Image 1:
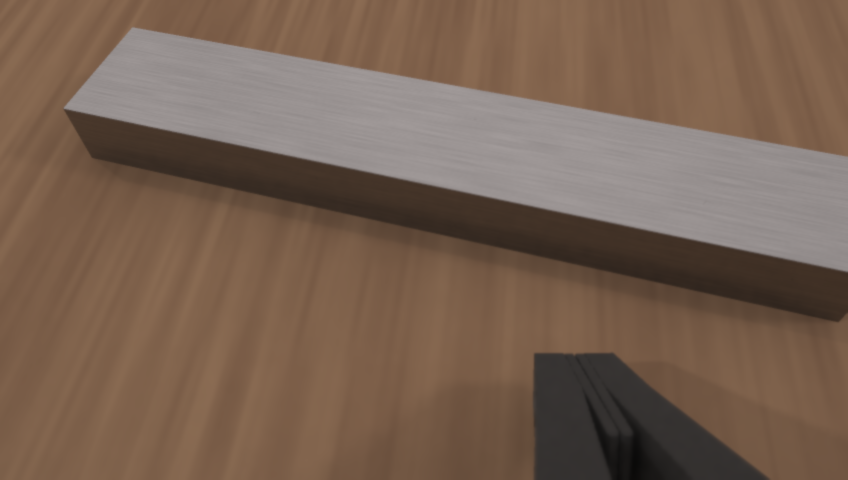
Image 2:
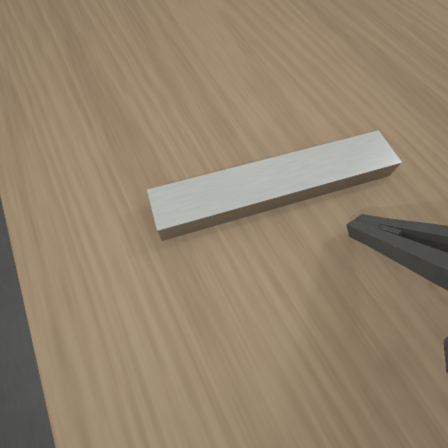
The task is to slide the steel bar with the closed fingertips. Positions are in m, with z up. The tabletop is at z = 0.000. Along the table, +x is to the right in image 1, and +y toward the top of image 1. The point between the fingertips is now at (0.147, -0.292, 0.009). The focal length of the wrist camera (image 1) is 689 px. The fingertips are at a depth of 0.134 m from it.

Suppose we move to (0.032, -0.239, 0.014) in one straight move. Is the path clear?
Yes.

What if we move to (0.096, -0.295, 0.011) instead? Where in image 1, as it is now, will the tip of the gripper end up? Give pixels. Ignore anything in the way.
(309, 393)
